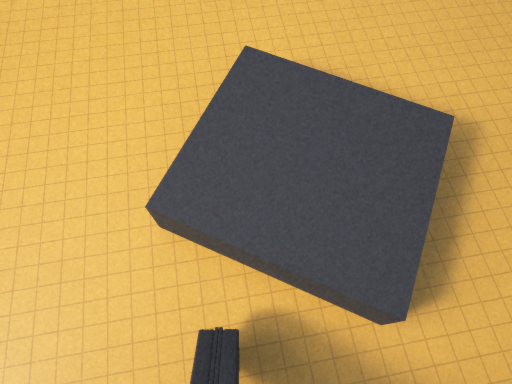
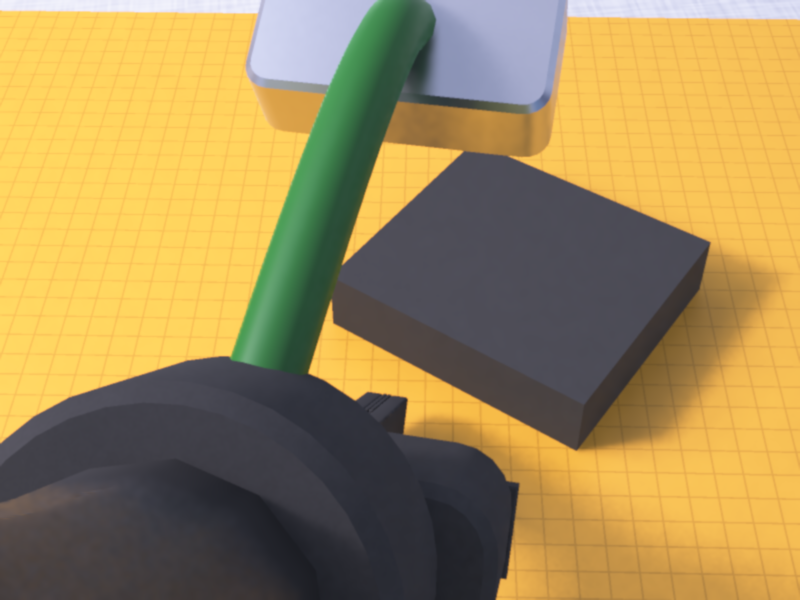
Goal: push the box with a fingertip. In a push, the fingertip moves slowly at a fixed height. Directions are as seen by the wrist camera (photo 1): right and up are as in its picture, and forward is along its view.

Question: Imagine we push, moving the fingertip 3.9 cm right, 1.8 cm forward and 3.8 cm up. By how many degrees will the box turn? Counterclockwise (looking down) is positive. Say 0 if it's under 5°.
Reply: 17

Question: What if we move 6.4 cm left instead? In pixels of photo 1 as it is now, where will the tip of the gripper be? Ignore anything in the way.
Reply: (37, 344)

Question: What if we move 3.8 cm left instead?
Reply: (111, 344)

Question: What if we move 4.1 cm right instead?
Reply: (336, 344)
